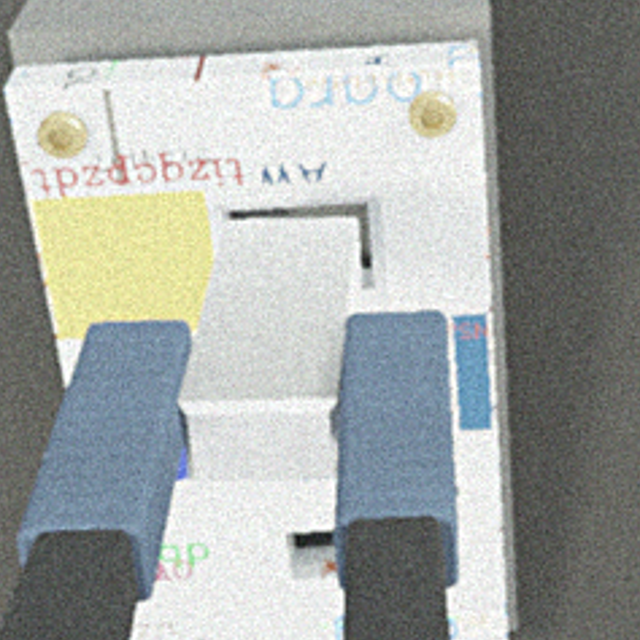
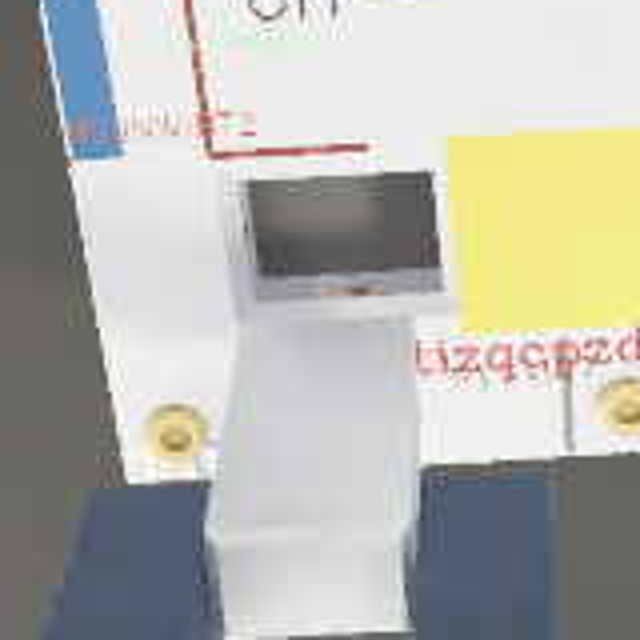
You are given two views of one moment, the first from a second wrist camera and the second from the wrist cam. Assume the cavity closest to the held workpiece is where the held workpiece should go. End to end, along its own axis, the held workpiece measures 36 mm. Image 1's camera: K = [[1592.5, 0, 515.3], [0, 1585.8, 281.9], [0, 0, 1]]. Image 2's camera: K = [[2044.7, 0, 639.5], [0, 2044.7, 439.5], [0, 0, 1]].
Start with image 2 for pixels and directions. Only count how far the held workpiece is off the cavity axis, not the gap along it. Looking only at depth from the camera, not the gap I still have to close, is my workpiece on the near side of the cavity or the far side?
It's on the far side.
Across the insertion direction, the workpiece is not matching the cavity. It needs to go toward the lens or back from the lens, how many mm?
Toward the lens, 6.3 mm.
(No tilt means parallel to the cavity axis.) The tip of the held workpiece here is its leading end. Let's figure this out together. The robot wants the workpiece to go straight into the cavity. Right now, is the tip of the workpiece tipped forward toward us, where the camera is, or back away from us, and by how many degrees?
Back away from us, 2 degrees.
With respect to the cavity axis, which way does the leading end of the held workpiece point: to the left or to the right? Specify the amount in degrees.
Left, 1°
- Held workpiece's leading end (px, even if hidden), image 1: (294, 251)
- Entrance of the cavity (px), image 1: (298, 256)
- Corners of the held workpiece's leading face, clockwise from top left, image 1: (234, 223), (350, 221), (353, 279), (240, 281)
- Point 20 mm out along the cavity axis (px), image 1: (288, 346)
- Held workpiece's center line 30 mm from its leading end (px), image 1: (267, 410)
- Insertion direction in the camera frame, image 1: [-0.06, -0.49, 0.87]
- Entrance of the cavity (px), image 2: (341, 244)
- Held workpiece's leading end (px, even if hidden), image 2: (332, 363)
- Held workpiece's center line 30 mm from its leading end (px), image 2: (316, 545)
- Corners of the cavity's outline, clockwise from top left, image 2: (234, 187), (432, 176), (443, 299), (252, 310)
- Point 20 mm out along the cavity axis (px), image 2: (325, 348)
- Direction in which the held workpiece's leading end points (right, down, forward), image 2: [-0.09, -0.47, 0.88]
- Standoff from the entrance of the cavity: 10.4 mm
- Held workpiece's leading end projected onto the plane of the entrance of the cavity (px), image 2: (340, 309)
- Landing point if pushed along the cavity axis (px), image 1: (299, 209)
